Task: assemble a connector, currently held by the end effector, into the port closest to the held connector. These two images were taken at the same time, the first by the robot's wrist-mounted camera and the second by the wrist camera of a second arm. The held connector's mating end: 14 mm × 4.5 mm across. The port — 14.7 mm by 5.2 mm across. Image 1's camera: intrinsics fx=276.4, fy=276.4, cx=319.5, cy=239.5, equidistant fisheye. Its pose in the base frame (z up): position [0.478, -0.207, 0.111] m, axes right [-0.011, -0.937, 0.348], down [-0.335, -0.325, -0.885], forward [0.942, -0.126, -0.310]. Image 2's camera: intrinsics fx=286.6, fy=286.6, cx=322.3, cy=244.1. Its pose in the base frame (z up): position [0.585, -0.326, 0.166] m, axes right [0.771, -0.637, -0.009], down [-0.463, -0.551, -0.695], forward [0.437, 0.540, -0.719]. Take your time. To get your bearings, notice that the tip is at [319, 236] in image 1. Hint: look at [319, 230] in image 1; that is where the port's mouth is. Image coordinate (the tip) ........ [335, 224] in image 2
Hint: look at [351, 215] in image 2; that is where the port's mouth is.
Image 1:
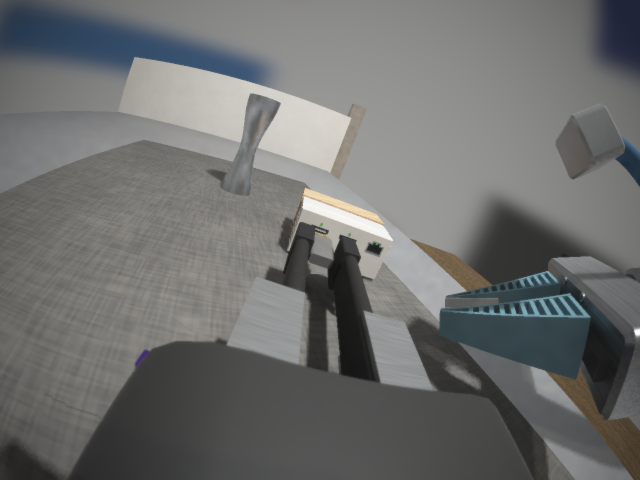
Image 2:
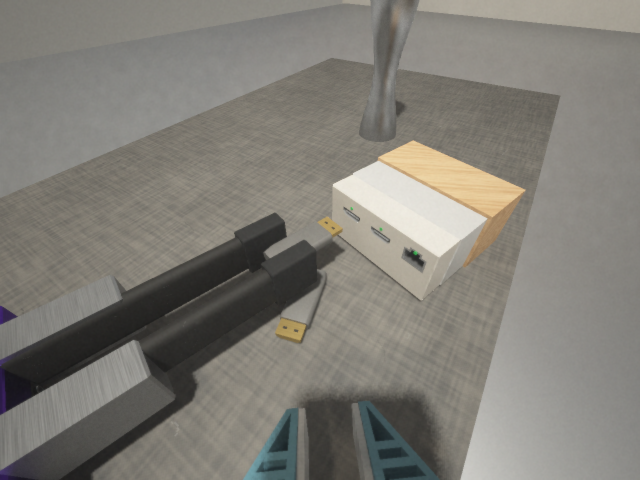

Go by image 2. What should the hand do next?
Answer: It's lined up and straight, so guide it straight in.
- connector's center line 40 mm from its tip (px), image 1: [320, 257]
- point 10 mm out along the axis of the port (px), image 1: [319, 234]
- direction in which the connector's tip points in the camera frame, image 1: [-0.02, -0.34, 0.94]
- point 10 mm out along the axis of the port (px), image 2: [339, 222]
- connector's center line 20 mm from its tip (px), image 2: [308, 240]
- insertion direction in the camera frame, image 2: [0.77, -0.46, 0.44]
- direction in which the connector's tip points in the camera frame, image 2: [0.76, -0.47, 0.44]
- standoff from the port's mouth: 13.6 mm
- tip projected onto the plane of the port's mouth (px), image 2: [351, 215]
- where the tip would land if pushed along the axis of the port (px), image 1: [319, 230]
